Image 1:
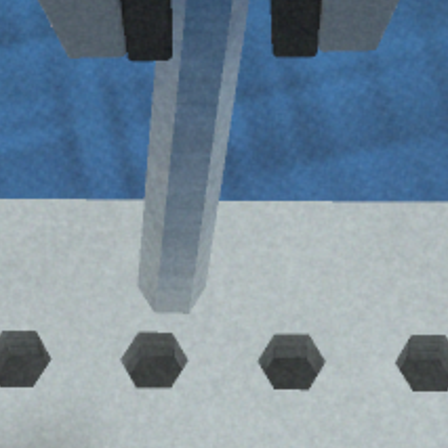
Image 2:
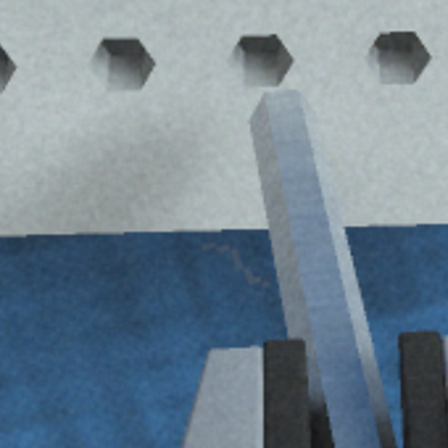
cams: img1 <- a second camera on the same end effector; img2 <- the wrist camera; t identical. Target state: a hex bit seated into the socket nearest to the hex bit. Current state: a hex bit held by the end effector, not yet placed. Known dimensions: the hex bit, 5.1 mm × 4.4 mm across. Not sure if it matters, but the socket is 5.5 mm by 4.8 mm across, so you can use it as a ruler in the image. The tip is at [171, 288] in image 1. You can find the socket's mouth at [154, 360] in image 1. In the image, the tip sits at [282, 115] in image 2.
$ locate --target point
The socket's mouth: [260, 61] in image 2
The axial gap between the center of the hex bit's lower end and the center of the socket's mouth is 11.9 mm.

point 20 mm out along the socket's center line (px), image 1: [142, 269]
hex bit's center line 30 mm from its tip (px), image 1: [195, 80]
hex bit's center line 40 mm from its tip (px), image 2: [340, 390]
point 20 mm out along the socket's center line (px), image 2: [260, 191]
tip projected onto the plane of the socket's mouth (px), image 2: [281, 42]
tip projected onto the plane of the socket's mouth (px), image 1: [176, 340]
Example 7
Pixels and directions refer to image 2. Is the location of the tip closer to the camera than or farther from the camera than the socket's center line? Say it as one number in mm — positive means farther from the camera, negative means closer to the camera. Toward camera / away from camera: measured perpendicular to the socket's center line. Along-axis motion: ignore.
-1.7
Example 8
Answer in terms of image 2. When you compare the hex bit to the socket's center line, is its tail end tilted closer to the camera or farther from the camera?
closer
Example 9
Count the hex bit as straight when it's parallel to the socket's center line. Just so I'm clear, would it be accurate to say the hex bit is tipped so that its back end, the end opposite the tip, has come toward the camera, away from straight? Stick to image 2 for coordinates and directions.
Yes
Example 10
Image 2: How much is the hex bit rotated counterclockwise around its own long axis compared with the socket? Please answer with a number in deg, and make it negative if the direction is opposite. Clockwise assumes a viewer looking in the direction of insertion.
2
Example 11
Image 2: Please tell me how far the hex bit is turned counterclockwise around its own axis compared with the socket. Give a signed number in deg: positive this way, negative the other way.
2
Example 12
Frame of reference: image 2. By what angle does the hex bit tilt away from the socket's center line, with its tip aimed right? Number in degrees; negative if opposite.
-5
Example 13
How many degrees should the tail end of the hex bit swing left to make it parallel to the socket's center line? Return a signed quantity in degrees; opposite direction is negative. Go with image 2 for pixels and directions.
5
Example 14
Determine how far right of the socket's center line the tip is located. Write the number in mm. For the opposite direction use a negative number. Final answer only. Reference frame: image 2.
1.7
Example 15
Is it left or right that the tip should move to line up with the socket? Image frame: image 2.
left
